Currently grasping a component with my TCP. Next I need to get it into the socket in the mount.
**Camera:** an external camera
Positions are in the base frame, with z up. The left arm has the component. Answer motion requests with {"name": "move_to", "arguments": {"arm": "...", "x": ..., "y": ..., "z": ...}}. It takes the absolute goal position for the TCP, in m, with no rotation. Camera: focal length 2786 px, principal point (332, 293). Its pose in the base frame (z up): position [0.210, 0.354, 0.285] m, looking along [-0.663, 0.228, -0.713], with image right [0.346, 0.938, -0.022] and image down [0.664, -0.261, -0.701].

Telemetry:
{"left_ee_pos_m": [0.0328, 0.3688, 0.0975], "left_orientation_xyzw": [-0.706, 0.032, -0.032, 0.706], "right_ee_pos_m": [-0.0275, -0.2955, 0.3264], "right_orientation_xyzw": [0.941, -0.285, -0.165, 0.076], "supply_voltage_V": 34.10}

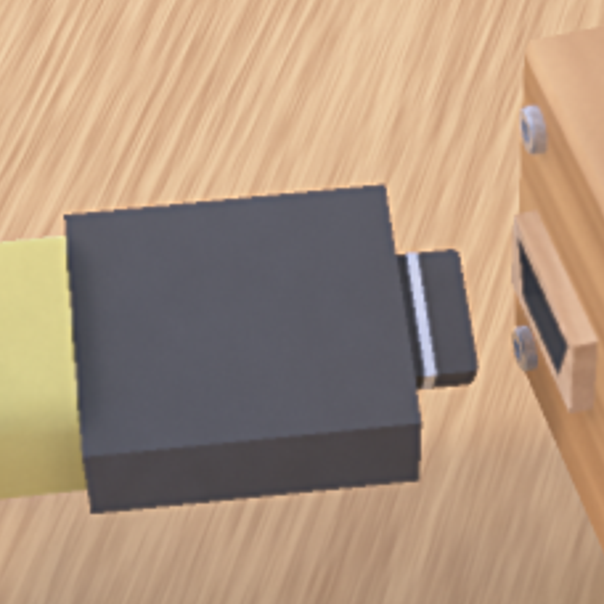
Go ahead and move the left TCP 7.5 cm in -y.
{"name": "move_to", "arguments": {"arm": "left", "x": 0.0328, "y": 0.2938, "z": 0.0975}}
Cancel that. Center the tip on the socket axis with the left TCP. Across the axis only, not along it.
{"name": "move_to", "arguments": {"arm": "left", "x": 0.0389, "y": 0.3682, "z": 0.1037}}
